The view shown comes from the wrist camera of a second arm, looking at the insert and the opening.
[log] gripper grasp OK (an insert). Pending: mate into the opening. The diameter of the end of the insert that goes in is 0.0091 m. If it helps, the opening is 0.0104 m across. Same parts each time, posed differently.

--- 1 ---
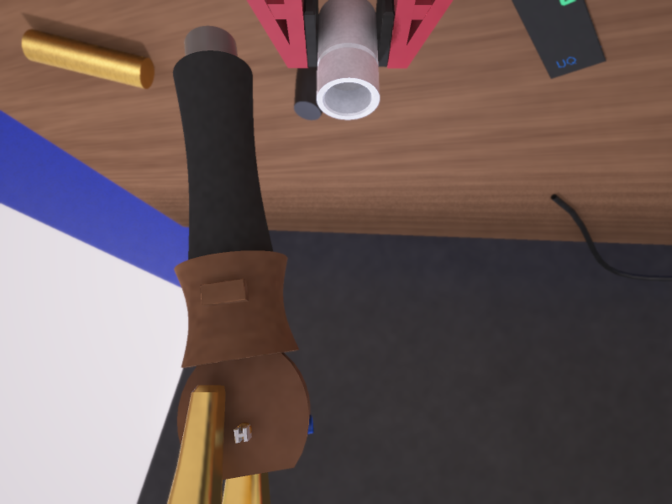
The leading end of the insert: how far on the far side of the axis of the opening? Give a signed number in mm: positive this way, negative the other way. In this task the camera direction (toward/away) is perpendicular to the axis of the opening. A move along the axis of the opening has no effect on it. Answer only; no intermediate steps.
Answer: -13
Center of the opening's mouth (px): (348, 100)
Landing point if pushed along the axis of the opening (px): (211, 39)

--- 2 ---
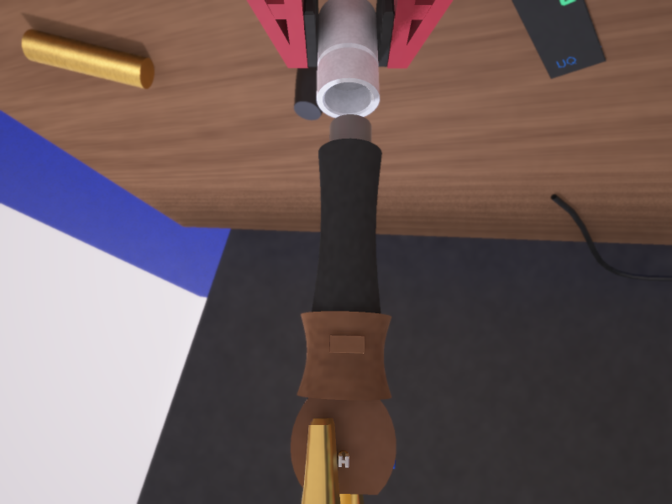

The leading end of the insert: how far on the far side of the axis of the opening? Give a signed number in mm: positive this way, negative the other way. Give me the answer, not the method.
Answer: 1
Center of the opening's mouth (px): (348, 100)
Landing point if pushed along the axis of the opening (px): (350, 104)

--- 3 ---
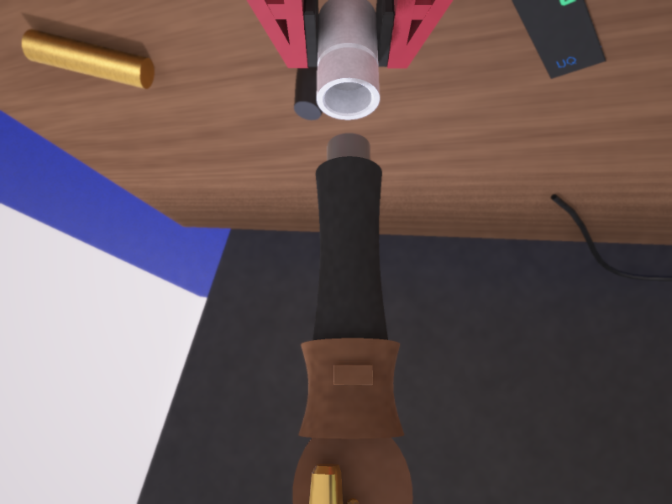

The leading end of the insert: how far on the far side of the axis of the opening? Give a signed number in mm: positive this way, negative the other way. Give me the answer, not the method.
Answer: 0
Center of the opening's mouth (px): (348, 100)
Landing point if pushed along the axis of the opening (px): (348, 100)
